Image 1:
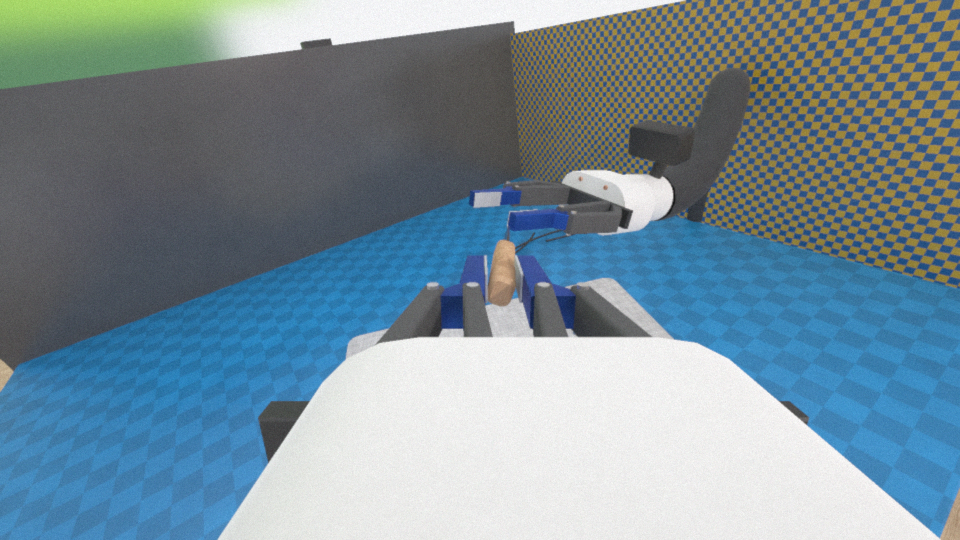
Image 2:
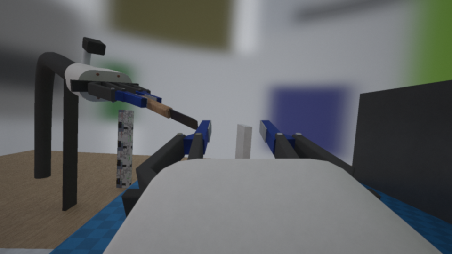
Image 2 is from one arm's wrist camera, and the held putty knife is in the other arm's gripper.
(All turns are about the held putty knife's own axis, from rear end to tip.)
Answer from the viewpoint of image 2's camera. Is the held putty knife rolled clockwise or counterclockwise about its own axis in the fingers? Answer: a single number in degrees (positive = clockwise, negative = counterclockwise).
-18.2

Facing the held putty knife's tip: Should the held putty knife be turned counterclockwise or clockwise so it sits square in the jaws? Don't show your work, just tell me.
clockwise

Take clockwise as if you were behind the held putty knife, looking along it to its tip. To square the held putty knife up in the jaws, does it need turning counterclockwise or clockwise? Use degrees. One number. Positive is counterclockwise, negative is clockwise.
18.2
